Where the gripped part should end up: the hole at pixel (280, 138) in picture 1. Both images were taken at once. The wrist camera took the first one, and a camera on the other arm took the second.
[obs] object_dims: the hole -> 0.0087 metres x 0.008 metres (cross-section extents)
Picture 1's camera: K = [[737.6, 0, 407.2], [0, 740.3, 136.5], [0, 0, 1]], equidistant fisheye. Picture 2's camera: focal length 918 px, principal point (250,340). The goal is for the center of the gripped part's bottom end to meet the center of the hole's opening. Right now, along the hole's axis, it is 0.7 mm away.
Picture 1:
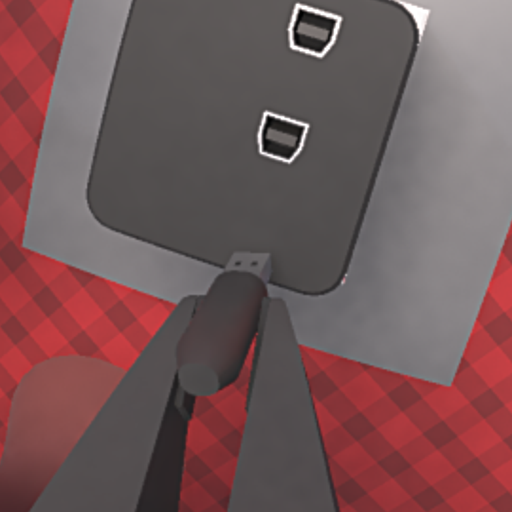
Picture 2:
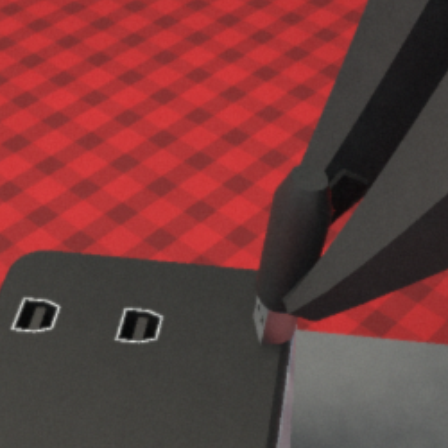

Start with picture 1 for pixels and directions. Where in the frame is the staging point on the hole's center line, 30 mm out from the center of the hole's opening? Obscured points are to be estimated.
(253,165)
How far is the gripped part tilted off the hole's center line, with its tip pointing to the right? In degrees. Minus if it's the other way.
2.6
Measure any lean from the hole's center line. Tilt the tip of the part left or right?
Left
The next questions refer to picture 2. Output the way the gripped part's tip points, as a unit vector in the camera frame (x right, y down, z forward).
[-0.13, 0.63, 0.77]
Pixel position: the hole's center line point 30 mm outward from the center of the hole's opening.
(125,223)
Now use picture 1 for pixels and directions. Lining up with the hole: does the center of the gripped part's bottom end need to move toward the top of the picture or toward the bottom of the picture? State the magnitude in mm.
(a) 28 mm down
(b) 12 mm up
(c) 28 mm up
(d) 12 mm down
c
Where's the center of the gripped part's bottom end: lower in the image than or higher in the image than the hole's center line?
lower
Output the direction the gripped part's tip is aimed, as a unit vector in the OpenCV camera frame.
[0.03, -0.28, 0.96]
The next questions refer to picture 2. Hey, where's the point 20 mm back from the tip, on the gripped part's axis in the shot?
(288,266)
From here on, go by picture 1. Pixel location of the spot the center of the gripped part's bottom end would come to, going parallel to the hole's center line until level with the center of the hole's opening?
(254,266)
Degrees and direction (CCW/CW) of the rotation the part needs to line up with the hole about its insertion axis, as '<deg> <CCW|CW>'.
18.6 CW
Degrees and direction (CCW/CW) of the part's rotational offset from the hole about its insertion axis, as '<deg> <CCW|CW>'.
18.6 CCW
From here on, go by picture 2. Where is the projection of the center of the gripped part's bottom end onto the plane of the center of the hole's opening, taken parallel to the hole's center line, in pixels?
(273,332)
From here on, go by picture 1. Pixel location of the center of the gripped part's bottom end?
(253,267)
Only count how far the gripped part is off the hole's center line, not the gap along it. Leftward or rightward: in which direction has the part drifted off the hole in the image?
Leftward
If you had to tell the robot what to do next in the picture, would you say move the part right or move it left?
I'd say move it right.
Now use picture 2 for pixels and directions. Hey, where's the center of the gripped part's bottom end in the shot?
(273,330)
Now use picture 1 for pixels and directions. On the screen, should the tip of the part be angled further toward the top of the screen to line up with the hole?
No
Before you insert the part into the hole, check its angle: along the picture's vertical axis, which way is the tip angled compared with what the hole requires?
Up
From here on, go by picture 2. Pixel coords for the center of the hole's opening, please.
(140,326)
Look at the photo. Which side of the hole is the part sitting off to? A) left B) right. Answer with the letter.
B
